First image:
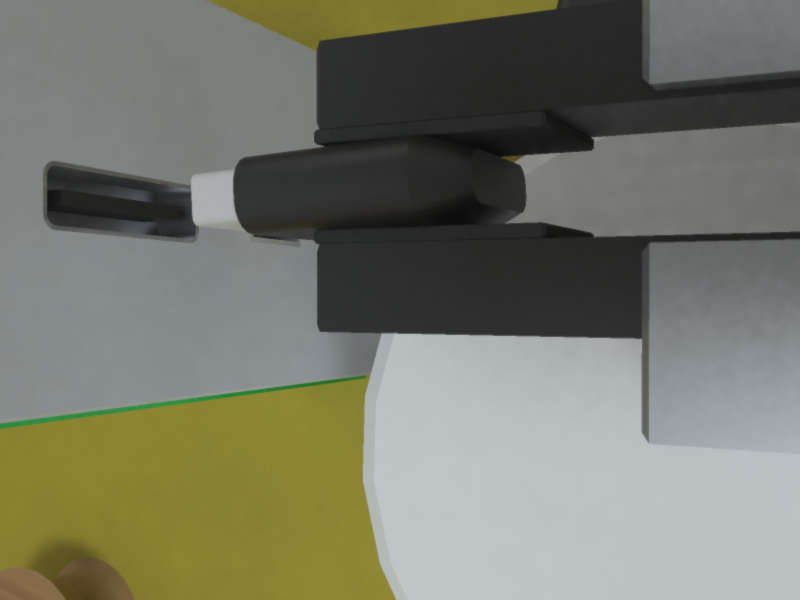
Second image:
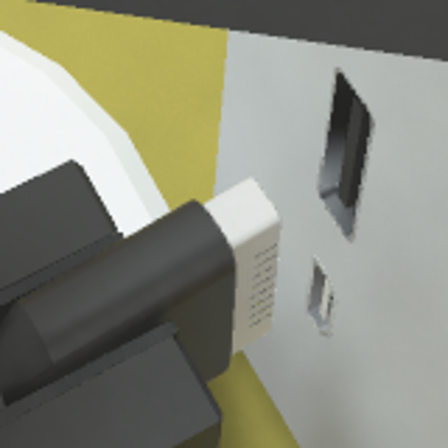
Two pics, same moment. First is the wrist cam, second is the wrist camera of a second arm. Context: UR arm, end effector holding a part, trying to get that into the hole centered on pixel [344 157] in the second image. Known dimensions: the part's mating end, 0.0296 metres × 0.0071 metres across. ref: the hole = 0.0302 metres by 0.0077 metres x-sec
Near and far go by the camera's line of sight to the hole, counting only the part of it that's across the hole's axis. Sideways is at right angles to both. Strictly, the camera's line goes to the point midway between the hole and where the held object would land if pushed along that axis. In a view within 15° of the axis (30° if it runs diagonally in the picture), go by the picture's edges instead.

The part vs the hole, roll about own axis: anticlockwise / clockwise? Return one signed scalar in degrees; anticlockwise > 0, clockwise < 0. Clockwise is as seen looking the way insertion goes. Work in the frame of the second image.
+1
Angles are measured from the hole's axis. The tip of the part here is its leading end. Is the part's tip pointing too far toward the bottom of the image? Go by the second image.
No
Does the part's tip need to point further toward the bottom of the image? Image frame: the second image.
Yes
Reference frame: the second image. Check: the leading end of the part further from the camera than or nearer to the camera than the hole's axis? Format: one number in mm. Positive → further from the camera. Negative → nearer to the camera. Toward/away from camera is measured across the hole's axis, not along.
+12.4
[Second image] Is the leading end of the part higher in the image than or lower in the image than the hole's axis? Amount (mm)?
lower, 5.7 mm
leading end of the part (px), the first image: (252, 208)
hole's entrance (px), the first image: (128, 205)
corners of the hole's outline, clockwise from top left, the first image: (46, 164), (196, 190), (196, 239), (46, 224)
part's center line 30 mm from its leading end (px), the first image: (438, 189)
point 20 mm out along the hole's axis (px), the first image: (246, 198)
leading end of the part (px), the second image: (262, 255)
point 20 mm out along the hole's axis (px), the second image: (209, 229)
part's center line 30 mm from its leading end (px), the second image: (59, 377)
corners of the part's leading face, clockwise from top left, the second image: (251, 172), (283, 217), (272, 333), (242, 289)
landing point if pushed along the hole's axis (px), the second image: (336, 214)
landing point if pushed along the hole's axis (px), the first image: (190, 212)
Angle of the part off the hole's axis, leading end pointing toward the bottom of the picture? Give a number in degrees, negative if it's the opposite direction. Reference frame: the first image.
+2
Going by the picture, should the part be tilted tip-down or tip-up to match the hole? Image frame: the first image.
tip-up
